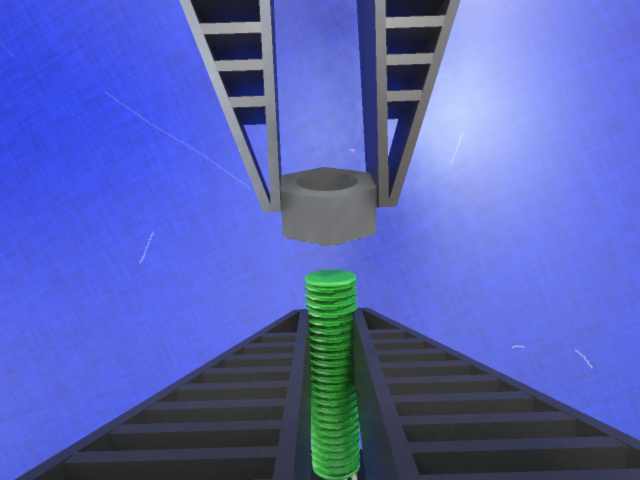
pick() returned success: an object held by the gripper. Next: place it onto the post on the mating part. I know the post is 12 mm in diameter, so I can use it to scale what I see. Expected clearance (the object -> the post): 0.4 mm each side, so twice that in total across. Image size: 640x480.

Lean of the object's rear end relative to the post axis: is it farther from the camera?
No
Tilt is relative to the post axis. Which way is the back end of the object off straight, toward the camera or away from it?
Toward the camera, by 11°.
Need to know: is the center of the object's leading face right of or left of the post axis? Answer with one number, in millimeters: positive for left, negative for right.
0.3
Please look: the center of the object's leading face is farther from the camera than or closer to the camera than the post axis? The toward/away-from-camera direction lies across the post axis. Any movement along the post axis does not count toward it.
Closer
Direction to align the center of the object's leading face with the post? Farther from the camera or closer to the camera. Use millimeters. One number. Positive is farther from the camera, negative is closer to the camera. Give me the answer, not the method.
1.9
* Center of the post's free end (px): [330, 275]
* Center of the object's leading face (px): [327, 226]
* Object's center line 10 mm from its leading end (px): [327, 182]
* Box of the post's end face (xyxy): [304, 268, 356, 283]
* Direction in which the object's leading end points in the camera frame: [0.02, 0.92, 0.39]
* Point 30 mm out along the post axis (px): [326, 139]
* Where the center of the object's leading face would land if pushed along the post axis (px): [329, 278]
